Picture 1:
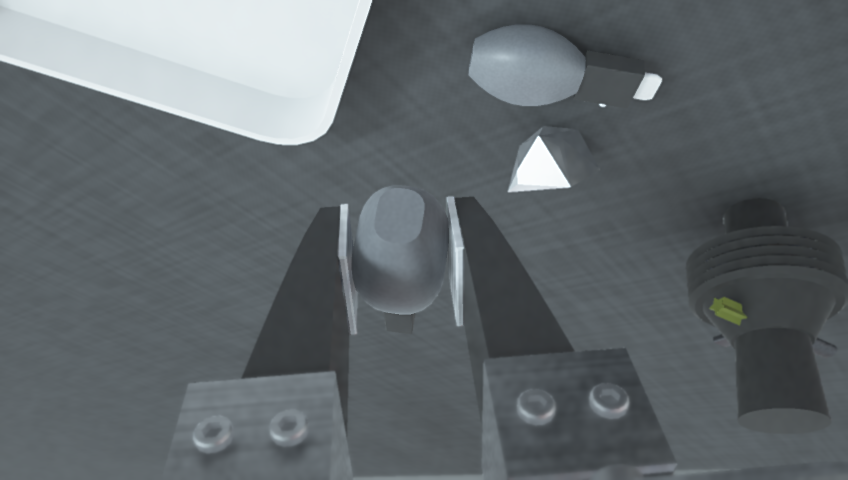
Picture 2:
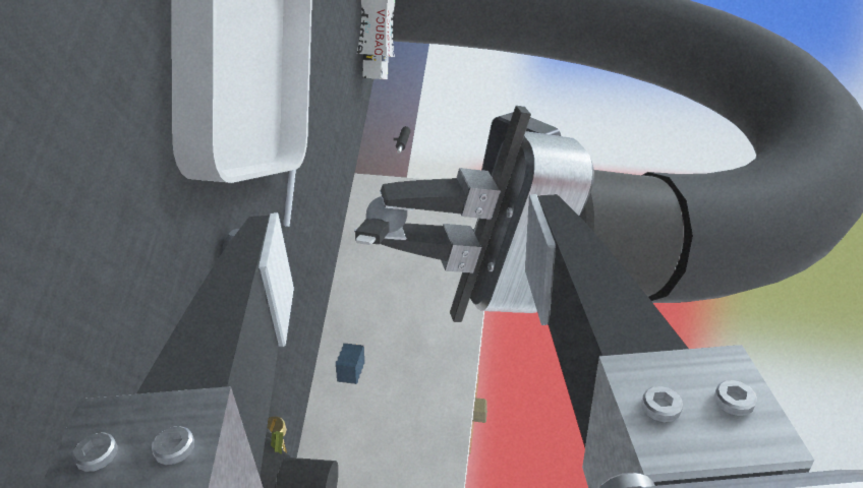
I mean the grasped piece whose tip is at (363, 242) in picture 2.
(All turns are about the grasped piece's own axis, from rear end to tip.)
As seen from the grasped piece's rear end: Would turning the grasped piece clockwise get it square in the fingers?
No
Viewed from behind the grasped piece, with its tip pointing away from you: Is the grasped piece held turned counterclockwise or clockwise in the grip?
Clockwise
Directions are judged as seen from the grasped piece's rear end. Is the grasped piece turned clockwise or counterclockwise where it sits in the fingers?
Clockwise
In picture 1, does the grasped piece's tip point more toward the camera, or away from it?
Away
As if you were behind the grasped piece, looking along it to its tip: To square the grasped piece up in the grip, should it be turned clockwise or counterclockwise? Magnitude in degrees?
13° counterclockwise
